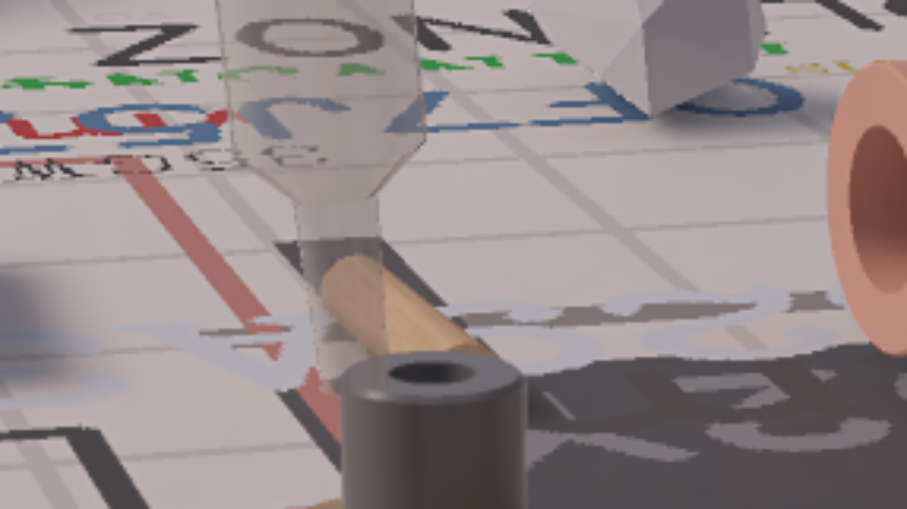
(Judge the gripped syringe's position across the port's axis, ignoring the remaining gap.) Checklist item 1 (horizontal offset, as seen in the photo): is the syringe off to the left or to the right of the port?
Left

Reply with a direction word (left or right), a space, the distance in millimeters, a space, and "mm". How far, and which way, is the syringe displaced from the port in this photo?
left 4.8 mm

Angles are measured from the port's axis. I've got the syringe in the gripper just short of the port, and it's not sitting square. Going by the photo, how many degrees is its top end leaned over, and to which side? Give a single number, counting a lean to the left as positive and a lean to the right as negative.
5°

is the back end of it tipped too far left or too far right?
left

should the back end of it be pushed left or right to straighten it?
right

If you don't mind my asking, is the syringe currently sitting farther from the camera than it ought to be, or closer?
closer

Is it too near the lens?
Yes

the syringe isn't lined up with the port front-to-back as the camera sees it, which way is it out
forward, toward the camera
